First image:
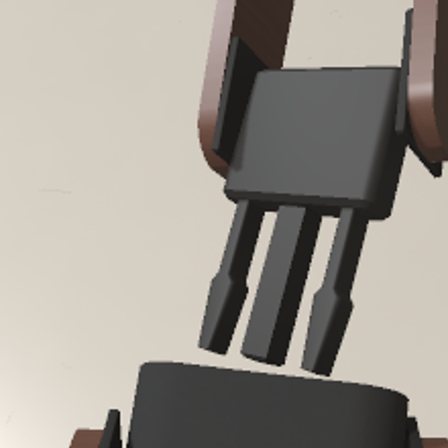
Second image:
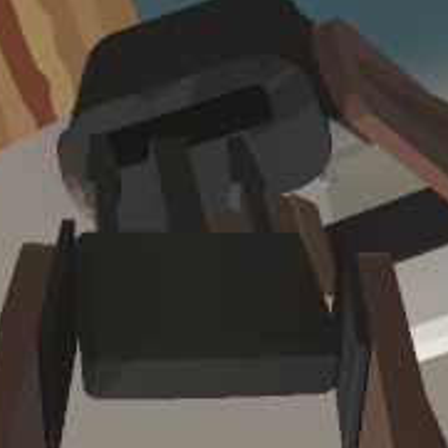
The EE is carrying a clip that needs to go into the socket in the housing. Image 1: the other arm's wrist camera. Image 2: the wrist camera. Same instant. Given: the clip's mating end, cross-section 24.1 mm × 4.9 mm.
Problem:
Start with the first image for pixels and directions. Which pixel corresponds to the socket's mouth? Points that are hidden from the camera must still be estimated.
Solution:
(275, 393)

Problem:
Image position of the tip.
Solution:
(261, 361)

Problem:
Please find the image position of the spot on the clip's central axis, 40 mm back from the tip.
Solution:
(327, 111)

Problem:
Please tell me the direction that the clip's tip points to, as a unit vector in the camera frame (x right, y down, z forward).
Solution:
[-0.25, 0.94, -0.25]

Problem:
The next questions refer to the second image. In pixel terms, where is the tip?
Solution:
(166, 149)

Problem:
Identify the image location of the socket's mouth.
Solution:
(184, 128)

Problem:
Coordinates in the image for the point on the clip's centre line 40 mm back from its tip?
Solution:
(208, 340)

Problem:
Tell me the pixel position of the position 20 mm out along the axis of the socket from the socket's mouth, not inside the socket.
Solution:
(179, 203)

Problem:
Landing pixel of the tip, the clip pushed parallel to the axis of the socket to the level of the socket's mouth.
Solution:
(167, 134)

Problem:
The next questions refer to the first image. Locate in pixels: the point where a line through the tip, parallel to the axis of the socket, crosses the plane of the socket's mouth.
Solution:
(257, 391)

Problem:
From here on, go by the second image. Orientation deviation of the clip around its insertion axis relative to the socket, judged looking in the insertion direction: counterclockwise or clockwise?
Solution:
clockwise

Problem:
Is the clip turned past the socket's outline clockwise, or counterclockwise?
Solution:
clockwise

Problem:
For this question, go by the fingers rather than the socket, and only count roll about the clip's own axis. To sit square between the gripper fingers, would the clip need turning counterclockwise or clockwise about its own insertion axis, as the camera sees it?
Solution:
Counterclockwise

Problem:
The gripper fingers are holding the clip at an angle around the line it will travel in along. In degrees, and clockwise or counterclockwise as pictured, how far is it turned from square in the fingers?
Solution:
5 degrees, clockwise

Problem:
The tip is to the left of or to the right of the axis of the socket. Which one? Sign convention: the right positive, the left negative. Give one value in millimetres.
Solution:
-2

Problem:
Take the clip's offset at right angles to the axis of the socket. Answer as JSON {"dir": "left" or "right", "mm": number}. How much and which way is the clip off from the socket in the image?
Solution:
{"dir": "left", "mm": 2}

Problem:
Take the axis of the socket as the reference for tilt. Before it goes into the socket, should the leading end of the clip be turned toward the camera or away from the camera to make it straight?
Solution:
away

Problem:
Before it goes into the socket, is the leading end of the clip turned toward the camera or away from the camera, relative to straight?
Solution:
toward

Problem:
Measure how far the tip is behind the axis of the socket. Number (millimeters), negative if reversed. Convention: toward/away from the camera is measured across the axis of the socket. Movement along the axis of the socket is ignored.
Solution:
1

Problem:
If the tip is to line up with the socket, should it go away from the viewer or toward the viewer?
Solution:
Toward

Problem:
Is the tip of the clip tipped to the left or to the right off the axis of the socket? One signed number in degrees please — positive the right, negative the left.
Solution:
-9

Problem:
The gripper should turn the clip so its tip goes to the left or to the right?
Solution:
So the tip goes to the right.

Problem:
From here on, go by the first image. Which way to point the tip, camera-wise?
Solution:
Toward the camera.

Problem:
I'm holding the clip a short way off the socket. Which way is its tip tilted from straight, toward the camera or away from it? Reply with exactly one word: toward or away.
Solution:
away

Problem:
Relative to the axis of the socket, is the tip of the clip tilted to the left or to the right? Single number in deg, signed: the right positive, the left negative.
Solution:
-7

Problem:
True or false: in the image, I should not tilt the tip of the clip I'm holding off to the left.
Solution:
True
